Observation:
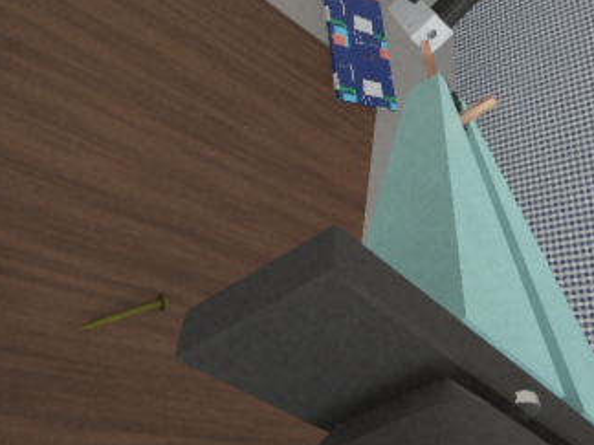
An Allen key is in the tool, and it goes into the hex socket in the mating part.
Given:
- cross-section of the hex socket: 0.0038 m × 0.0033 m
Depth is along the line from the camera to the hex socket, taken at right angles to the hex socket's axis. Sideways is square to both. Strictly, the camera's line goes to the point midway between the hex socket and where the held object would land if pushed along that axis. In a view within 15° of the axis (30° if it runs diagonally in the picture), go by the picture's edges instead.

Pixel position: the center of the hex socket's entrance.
(432, 35)
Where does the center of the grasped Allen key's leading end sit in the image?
(424, 43)
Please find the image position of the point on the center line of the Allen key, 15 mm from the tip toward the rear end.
(430, 69)
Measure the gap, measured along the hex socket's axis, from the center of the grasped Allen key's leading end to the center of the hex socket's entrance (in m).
0.0004 m
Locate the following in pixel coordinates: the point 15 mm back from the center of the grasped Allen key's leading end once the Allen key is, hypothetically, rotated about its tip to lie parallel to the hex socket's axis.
(442, 65)
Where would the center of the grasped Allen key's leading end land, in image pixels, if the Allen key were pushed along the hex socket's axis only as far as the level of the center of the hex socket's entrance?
(424, 42)
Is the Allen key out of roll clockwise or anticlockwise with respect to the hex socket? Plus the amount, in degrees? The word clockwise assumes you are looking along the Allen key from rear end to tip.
Hard to tell from this view: somewhere between 28° clockwise and 21° anticlockwise. I'd look again from closer, or from another side.
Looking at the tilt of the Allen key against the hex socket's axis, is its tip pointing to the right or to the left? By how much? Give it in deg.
Right, 13°
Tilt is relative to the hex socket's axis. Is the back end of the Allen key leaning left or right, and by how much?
Left, 13°
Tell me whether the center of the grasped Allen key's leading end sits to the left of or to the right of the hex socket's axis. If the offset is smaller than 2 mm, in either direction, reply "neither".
Left
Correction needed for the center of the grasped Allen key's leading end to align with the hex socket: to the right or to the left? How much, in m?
Right, 0.0034 m
